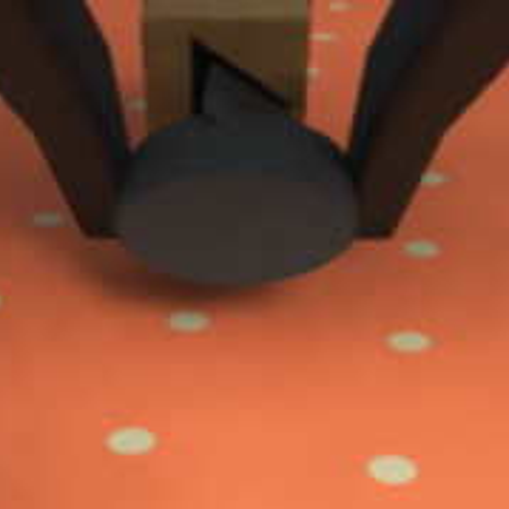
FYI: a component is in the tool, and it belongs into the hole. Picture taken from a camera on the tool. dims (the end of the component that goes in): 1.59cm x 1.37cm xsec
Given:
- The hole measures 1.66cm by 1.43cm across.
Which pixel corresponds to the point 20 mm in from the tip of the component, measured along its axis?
(239, 165)

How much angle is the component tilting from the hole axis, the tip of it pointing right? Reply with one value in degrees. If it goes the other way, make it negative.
1

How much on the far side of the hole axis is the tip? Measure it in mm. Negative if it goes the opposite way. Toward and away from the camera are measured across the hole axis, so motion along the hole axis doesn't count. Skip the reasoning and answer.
1.8

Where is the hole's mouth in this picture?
(225, 105)

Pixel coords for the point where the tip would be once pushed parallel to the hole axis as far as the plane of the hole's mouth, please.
(242, 119)

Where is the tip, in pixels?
(242, 122)
